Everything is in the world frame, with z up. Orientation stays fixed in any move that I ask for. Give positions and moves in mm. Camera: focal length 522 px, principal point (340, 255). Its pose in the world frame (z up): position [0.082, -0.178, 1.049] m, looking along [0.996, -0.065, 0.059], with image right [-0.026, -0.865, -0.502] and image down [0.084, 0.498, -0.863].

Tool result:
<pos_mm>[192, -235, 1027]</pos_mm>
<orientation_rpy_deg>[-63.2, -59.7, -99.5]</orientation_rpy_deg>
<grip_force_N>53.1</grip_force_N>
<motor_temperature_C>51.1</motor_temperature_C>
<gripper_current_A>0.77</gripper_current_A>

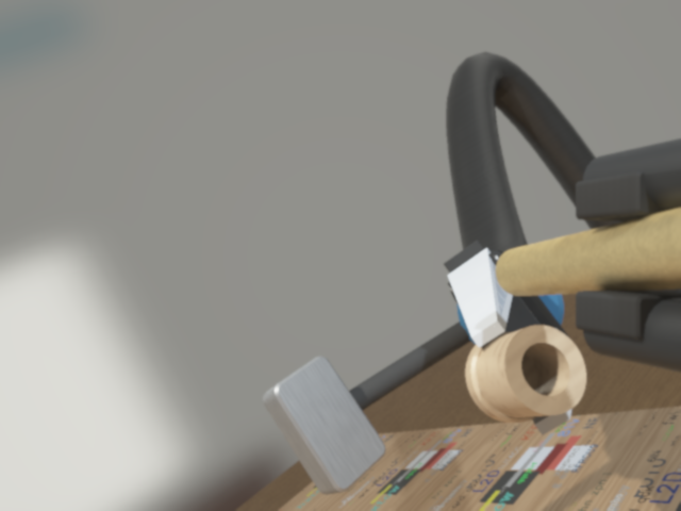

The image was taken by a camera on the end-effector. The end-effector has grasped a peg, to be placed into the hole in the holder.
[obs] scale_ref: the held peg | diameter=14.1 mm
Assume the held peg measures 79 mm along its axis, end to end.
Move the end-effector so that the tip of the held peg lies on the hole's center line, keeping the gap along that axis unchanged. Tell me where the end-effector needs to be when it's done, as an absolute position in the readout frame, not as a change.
[186, -227, 1000]
